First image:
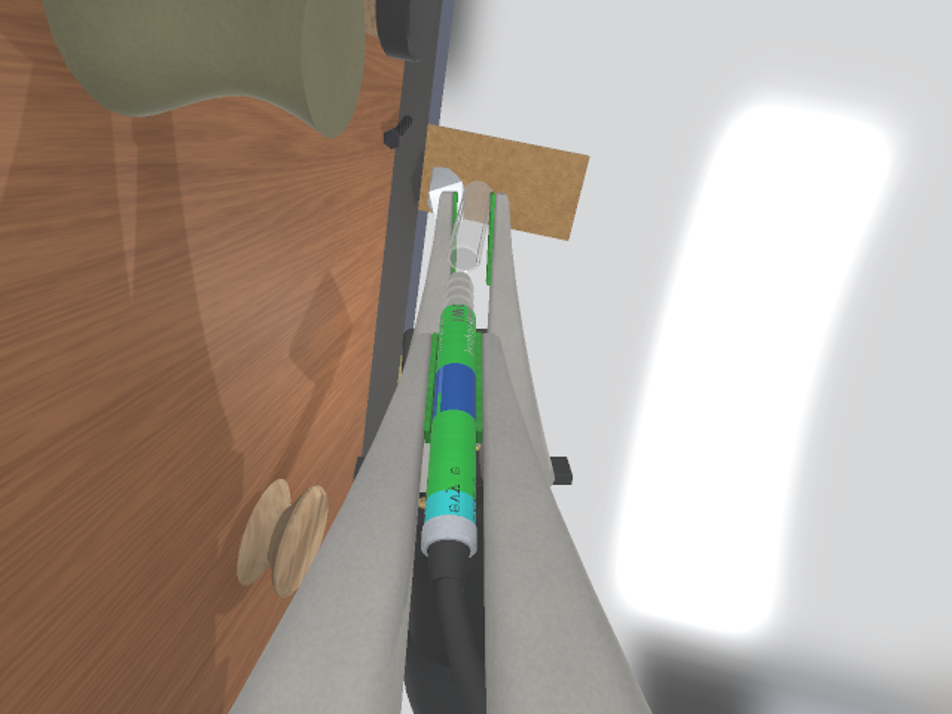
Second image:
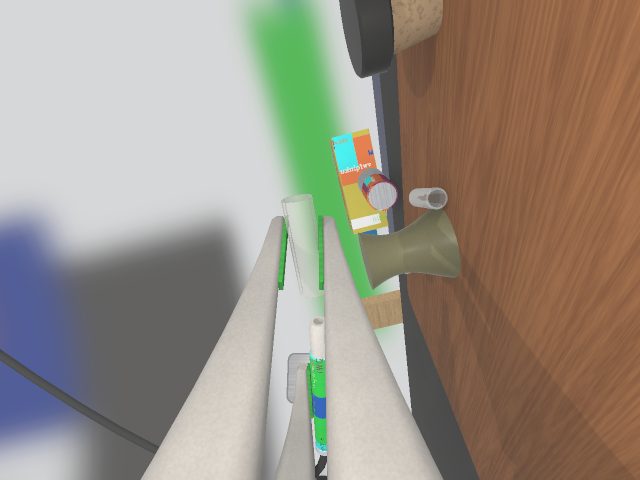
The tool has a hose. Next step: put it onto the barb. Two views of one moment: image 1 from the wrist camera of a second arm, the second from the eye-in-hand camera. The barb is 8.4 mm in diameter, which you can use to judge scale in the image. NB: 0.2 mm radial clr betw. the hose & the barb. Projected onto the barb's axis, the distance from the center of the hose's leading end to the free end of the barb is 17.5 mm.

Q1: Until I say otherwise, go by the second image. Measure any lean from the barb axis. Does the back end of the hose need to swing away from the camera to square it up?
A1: No
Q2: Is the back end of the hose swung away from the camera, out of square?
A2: Yes
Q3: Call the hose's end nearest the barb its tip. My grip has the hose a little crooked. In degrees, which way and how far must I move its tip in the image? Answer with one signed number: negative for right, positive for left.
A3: 7°
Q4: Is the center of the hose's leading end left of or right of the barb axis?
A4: Left
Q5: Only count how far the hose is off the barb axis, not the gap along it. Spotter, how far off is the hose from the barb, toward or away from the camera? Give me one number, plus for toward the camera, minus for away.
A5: +3.1 mm
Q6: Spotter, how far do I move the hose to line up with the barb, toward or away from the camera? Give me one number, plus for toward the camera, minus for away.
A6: -3.1 mm
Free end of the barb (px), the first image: (459, 281)
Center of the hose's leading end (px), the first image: (463, 259)
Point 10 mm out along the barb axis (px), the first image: (460, 262)
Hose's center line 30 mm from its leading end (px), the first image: (475, 205)
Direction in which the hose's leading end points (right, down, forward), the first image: [-0.13, 0.75, -0.65]
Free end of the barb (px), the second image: (318, 321)
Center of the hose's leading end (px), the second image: (314, 291)
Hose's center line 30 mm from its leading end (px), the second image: (300, 217)
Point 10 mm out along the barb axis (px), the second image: (317, 301)
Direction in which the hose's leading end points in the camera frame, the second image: [0.16, 0.93, 0.34]
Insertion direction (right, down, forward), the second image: [0.04, 0.88, 0.47]
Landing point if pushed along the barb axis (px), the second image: (316, 326)
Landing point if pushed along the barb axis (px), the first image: (462, 290)
